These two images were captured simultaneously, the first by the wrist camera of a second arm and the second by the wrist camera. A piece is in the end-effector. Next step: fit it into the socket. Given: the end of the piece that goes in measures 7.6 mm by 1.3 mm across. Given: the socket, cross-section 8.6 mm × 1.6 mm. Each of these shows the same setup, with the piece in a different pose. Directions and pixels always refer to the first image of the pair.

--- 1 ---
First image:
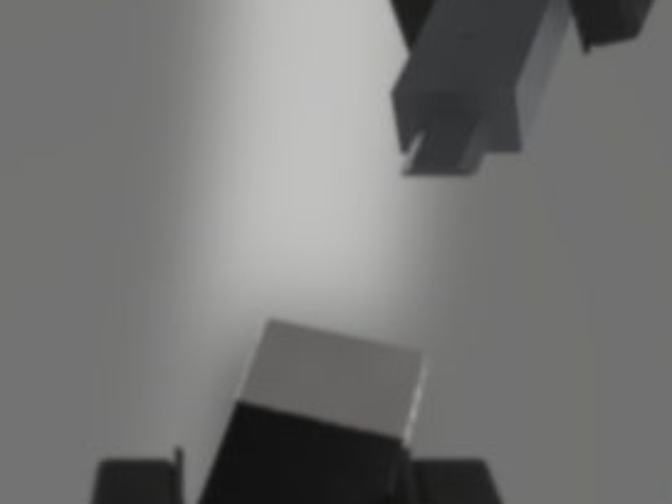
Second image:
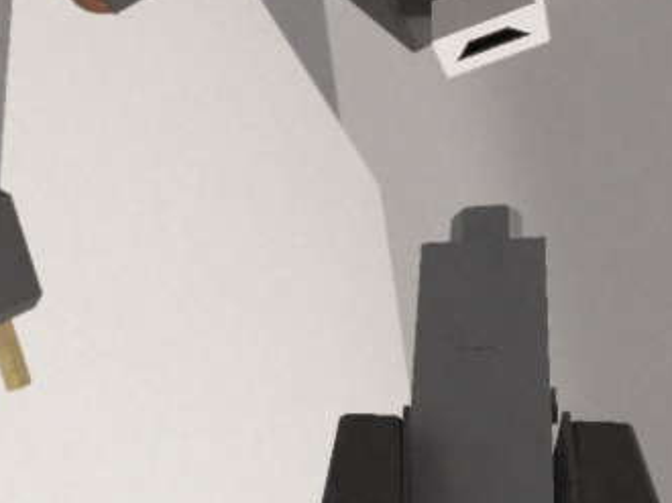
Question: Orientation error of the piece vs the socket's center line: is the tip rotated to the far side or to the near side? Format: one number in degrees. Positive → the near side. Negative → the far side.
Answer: 1

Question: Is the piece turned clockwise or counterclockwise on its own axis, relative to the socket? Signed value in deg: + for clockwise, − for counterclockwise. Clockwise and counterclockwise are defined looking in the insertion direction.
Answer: 16

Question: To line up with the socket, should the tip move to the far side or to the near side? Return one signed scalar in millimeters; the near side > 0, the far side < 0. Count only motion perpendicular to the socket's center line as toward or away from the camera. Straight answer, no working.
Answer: 1.4

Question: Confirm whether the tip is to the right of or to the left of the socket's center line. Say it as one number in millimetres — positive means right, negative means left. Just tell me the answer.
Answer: 2.8
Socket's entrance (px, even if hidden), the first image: [342, 359]
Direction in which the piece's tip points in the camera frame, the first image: [-0.37, 0.67, -0.64]

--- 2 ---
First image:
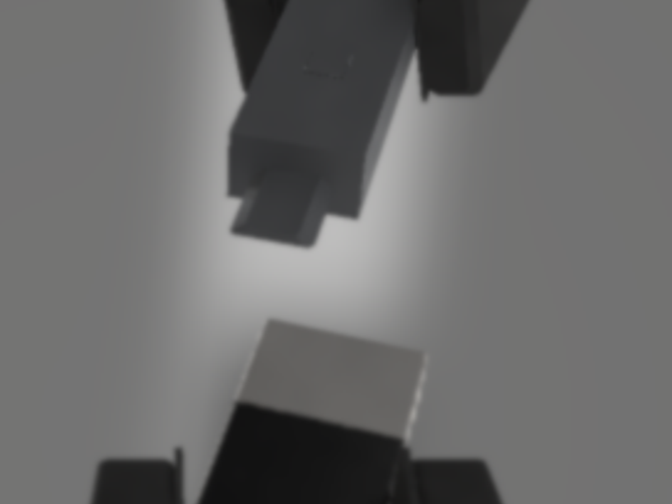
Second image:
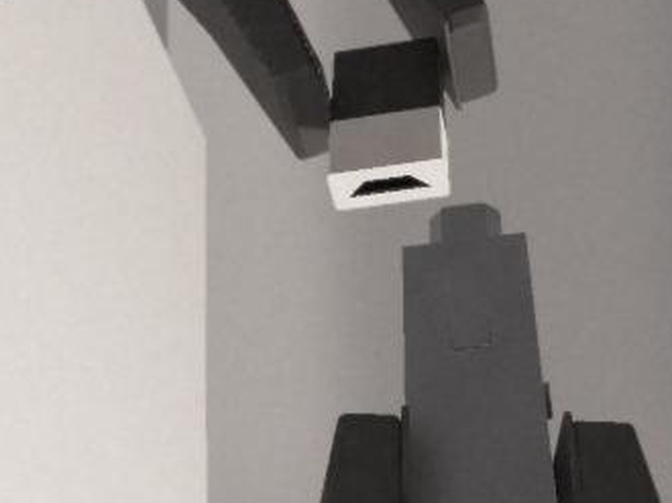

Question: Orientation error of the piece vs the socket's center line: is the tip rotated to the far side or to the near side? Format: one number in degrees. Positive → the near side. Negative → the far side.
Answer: 0

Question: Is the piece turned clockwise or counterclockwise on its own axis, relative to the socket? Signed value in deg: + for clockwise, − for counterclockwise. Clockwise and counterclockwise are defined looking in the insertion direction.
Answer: 1

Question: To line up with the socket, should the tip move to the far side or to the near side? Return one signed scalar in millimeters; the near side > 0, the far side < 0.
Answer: -1.7

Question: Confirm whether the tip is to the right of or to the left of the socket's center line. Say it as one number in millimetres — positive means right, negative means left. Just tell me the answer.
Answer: -9.2
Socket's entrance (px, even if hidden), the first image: [342, 359]
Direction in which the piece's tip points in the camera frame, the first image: [-0.30, 0.71, -0.64]

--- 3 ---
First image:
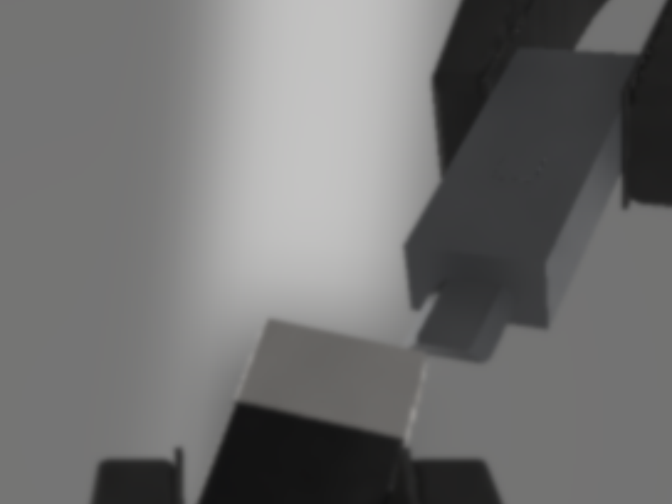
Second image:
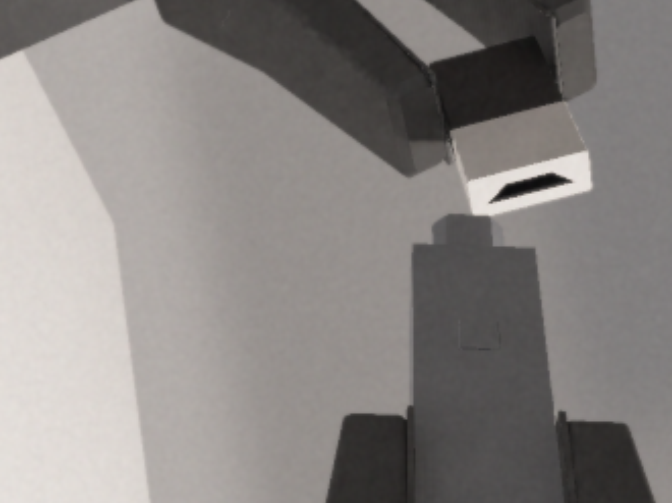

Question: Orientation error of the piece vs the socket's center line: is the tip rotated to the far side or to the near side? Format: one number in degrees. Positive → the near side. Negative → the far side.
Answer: -2

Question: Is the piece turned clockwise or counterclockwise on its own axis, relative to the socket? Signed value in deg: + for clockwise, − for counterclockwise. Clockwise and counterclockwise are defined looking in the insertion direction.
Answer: 14

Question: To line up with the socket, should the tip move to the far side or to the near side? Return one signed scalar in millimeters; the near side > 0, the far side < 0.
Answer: -0.8

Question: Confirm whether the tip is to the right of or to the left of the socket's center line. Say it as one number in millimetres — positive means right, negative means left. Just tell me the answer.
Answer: 7.5
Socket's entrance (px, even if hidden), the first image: [342, 359]
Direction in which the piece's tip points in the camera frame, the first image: [-0.46, 0.67, -0.58]

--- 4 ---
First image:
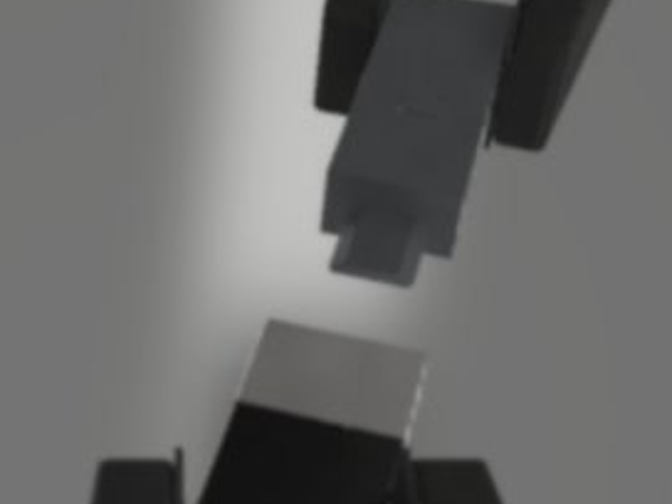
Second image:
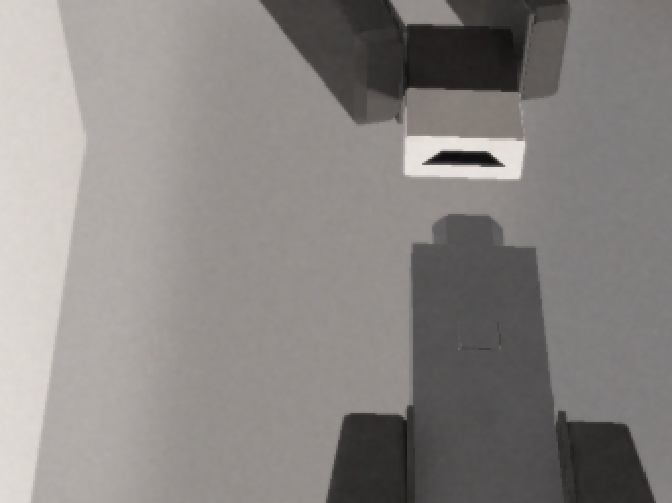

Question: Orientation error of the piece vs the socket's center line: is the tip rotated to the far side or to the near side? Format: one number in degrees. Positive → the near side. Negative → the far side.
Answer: 0

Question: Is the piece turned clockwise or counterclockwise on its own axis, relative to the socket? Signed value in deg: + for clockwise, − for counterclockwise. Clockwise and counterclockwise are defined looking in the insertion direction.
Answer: 0

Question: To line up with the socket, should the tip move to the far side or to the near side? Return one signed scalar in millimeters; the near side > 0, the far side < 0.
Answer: 0.0

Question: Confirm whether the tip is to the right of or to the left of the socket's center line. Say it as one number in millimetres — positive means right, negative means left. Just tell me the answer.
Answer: 0.0
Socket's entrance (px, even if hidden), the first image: [342, 359]
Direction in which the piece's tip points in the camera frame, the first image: [-0.31, 0.70, -0.64]
